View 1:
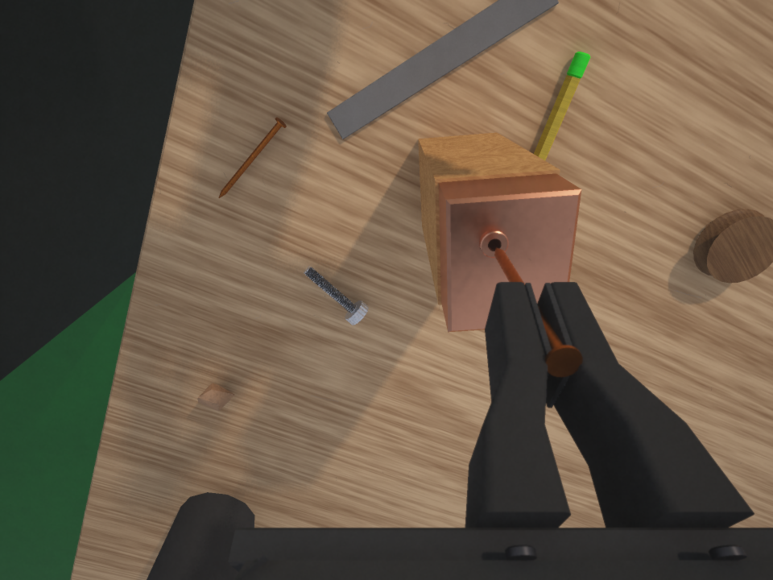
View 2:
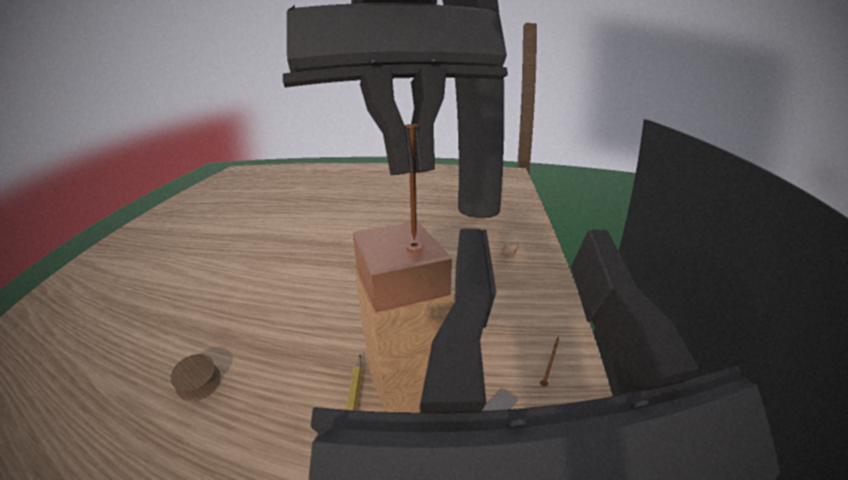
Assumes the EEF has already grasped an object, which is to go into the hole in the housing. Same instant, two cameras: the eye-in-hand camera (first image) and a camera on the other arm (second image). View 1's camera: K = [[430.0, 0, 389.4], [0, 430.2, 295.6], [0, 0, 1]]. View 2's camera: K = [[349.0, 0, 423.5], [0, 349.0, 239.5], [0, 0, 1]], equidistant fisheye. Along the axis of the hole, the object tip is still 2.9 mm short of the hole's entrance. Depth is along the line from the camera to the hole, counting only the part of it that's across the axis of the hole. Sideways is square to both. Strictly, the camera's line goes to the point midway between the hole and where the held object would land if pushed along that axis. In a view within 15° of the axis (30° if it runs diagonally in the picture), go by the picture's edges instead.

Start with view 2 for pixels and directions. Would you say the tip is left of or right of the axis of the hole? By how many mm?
0.0 mm

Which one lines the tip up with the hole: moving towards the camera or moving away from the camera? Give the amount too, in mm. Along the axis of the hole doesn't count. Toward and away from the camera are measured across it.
towards, 0.1 mm

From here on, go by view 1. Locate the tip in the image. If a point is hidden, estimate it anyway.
[496, 248]

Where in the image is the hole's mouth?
[494, 245]

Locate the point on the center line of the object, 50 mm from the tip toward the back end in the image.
[538, 319]

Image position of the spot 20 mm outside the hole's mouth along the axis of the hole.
[507, 267]

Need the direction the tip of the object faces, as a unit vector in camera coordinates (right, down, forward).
[0.00, -0.47, 0.88]

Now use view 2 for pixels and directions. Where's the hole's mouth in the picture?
[414, 244]

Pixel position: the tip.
[414, 240]

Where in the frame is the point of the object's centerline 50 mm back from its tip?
[412, 158]

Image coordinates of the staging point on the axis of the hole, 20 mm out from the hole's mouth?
[413, 213]

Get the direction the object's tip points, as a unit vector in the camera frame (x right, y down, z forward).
[0.01, 0.89, 0.46]

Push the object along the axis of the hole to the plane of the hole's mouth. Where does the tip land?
[414, 244]

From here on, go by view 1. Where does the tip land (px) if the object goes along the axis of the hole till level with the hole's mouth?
[494, 245]

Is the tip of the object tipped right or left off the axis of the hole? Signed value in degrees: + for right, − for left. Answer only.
0.1
